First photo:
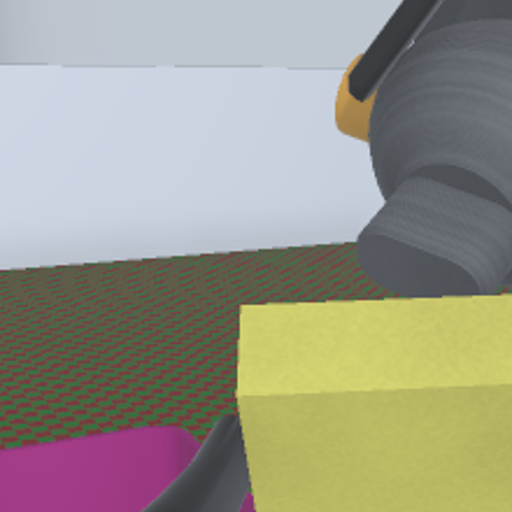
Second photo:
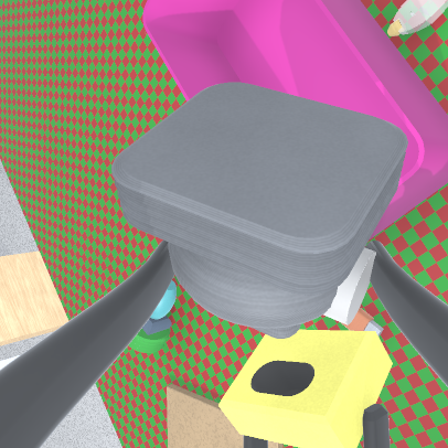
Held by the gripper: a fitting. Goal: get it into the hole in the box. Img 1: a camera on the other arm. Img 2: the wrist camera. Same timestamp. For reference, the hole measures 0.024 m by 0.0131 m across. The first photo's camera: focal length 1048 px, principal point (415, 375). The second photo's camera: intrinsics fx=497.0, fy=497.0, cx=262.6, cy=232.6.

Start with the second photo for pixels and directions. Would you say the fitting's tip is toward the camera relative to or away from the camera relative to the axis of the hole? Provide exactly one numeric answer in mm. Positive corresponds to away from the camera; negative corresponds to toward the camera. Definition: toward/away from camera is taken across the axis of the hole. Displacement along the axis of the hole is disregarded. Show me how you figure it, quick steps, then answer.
The second photo: tip at (265, 316), hole at (281, 377)
The first photo: tip at (417, 275), hole at (407, 357)
Let g be the gap along the axis, d the offset away from the second photo's camera, and s the offset to the right in the second photo
s ≈ 6.0 mm
In the second photo it looks 17.2 mm out along the axis: 0.8 g + 0.6 d - 0.01 s = 17.2
In the first photo it looks 12.1 mm out along the axis: 0.74 g - 0.36 d - 0.57 s = 12.1
Solving: g = 21.2 mm, d = 0.5 mm
So: 0.5
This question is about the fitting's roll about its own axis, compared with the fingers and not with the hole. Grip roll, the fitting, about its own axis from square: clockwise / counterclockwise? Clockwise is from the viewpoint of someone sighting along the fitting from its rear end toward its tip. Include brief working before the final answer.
Across its tip, its midline runs from (235, 302) to (297, 330)
Square in the fingers, that would run from (230, 315) to (300, 316)
So it's rolled about 28° clockwise
So: clockwise
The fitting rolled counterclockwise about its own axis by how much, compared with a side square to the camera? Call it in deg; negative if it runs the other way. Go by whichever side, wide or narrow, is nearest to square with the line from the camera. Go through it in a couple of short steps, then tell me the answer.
Across its tip, its midline runs from (235, 302) to (297, 330)
Square to the camera, that would run from (230, 316) to (300, 315)
So it's rolled about 29° clockwise
So: -29
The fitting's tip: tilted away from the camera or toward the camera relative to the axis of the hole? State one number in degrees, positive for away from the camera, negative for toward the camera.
28
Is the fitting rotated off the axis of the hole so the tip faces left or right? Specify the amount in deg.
left, 18°
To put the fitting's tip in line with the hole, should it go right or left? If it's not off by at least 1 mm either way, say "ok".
left
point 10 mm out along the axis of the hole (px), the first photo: (402, 304)
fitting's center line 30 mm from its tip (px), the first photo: (503, 164)
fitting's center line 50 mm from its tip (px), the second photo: (264, 184)
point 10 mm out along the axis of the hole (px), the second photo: (266, 355)
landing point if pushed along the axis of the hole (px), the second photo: (296, 365)
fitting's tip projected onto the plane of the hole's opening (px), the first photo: (429, 382)
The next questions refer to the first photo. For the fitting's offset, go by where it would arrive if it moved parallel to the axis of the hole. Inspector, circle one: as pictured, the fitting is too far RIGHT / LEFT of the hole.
Right
